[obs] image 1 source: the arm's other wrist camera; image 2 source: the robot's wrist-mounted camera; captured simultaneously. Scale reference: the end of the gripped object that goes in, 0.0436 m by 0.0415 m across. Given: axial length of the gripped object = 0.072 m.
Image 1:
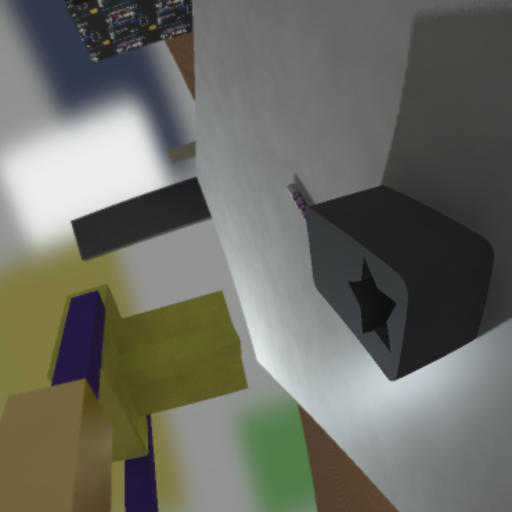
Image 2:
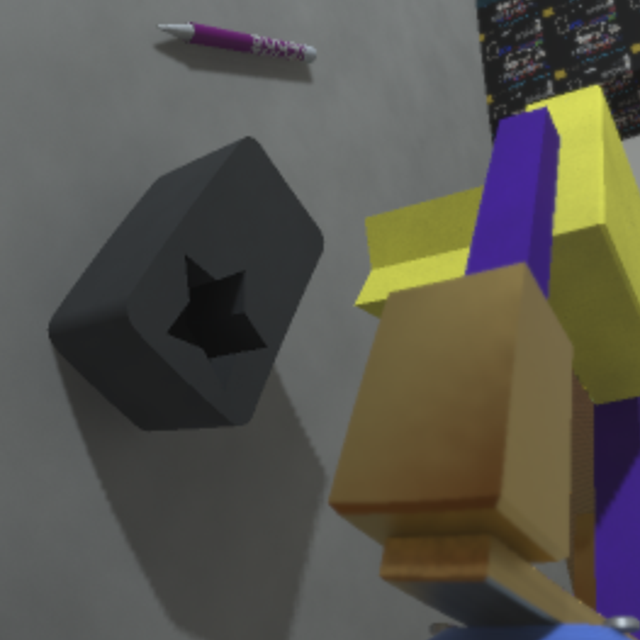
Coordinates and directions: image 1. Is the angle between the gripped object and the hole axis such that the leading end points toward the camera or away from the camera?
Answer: Away
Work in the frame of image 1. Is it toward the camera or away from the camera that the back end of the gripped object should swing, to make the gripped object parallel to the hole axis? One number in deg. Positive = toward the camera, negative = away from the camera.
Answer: -2
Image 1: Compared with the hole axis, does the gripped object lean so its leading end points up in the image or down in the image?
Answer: Down
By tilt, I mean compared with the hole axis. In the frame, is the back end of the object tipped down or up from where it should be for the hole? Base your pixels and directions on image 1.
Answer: up
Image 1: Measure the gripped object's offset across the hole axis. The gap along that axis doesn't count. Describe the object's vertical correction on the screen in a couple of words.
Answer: Move it down
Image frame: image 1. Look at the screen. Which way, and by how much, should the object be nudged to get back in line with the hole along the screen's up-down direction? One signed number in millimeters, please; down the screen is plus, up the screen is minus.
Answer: +6.9 mm
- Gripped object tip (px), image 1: [233, 338]
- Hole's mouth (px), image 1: [371, 305]
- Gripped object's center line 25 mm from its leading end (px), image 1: [179, 353]
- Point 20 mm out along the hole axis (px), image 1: [337, 319]
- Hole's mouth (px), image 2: [218, 319]
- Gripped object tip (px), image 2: [396, 289]
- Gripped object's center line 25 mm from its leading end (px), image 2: [472, 273]
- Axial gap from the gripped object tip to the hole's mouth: 70.3 mm
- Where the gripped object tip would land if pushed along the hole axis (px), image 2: [234, 328]
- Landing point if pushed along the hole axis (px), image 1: [369, 291]
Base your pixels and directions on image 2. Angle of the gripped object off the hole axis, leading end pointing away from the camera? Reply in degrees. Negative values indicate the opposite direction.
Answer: -1
